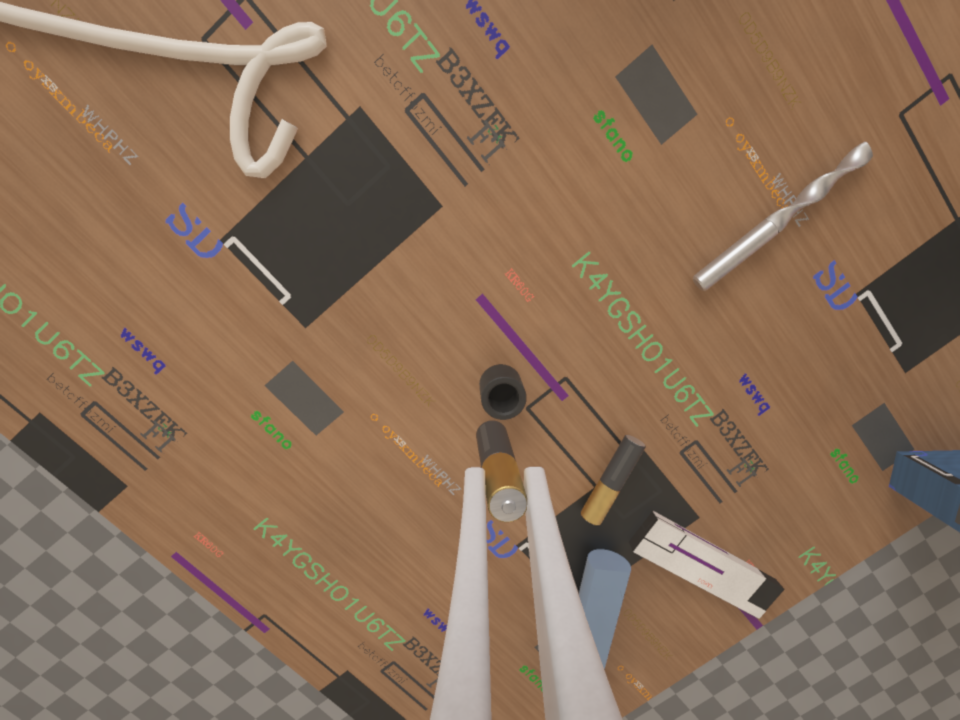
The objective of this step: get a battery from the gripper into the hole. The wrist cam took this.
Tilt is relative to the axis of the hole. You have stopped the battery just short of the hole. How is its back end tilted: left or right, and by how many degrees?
Right, 2°

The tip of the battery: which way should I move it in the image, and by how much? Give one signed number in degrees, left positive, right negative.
-2°

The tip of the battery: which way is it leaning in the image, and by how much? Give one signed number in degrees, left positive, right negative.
2°

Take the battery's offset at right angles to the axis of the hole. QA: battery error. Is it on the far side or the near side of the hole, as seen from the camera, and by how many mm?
Near side, 4 mm

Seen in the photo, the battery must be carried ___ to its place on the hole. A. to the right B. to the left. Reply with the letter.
A
